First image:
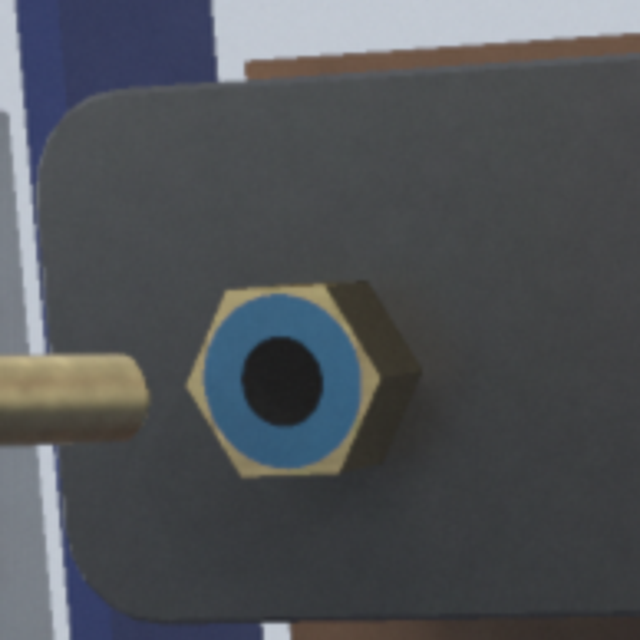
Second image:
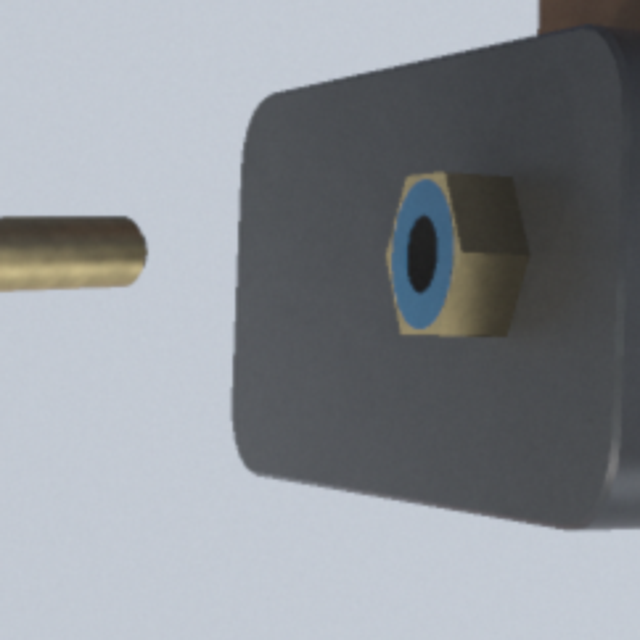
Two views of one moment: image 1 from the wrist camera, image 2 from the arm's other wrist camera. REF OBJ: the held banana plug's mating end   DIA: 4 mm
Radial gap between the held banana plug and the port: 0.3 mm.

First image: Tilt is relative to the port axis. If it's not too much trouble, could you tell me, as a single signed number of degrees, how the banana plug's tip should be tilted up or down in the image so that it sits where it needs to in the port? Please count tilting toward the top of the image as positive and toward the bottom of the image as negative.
+6°
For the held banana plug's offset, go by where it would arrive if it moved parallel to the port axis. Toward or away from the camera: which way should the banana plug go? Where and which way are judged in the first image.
Away from the camera
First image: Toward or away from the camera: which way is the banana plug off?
Toward the camera
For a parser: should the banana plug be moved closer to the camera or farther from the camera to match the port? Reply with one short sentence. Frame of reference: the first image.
It should be moved farther from the camera.
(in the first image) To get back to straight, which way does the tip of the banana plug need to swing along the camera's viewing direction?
Away from the camera
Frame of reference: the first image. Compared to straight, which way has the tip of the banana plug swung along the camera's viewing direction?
Toward the camera
